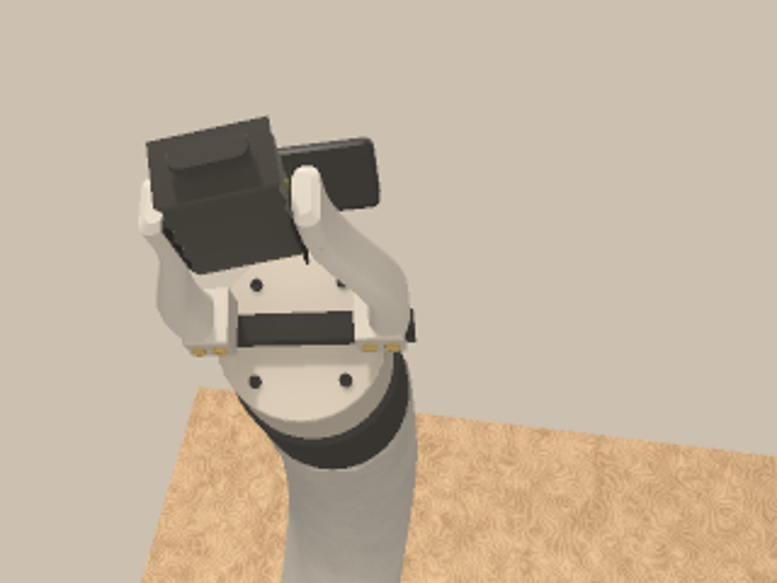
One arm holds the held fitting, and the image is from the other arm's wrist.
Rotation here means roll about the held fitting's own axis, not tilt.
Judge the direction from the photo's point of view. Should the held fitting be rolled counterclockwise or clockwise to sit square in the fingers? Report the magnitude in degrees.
clockwise, 10°
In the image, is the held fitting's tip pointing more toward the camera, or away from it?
toward
